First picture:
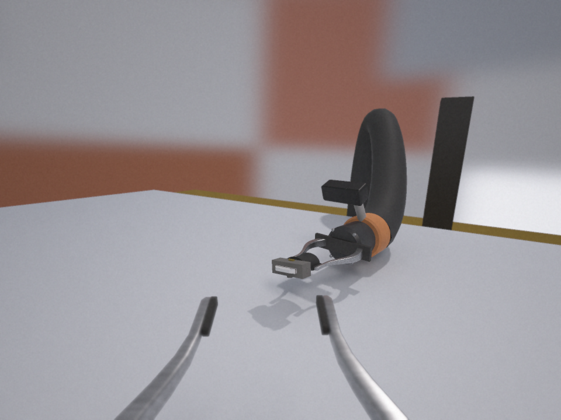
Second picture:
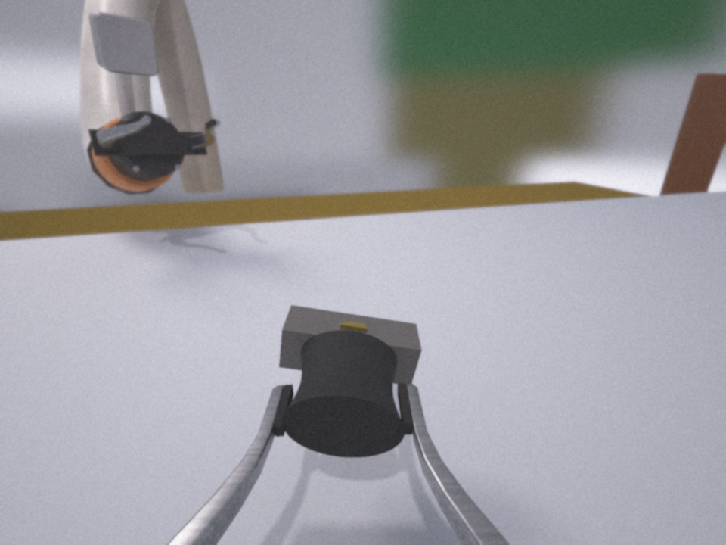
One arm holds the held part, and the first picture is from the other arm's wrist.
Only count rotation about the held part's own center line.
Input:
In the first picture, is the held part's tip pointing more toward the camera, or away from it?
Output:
Toward
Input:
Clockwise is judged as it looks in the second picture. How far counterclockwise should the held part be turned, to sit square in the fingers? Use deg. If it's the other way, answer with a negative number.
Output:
10
